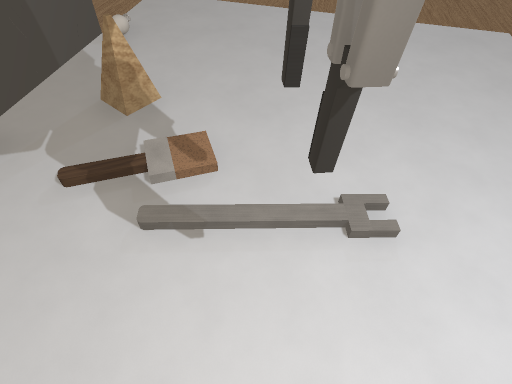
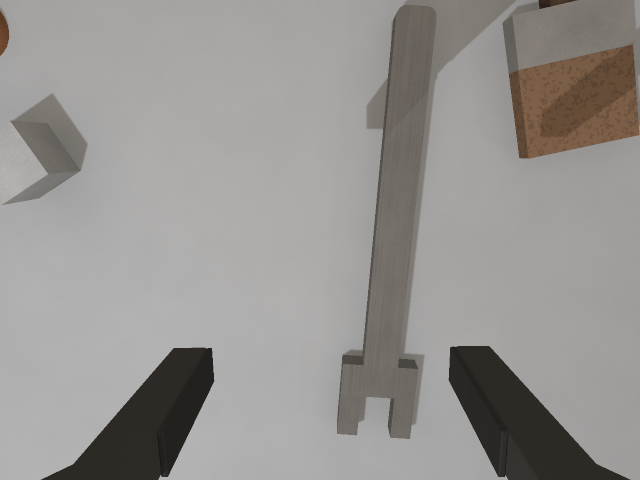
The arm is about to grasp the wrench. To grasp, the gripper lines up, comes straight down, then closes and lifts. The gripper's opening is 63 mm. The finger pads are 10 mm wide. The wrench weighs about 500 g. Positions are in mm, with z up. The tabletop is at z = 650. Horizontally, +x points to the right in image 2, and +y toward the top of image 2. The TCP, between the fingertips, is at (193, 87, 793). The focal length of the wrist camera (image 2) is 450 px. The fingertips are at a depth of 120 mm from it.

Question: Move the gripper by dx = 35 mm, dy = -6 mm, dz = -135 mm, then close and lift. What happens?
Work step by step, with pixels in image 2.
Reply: Open fingertips: (334, 261) and (446, 260)
Their height above the table: 8 mm
Way in: clear.
The fingers overlap it by 4 mm from their tips.
Width at the pads: 20 mm
Once gripped, the pads press on it about 5° from head-on.
Weight: about 500 g
Center of mass: (389, 259), 0 mm horizontally from the middle of where it's gripped
The pads can hold that.
Answer: It's held firmly, and lifts cleanly.

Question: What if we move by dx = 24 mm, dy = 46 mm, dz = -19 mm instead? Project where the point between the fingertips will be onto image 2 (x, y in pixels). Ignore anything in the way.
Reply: (416, 184)

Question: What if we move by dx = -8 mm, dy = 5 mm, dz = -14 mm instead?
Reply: (302, 324)

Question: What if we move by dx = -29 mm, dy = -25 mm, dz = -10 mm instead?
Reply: (234, 423)

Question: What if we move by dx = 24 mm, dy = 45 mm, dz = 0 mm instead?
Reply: (428, 194)
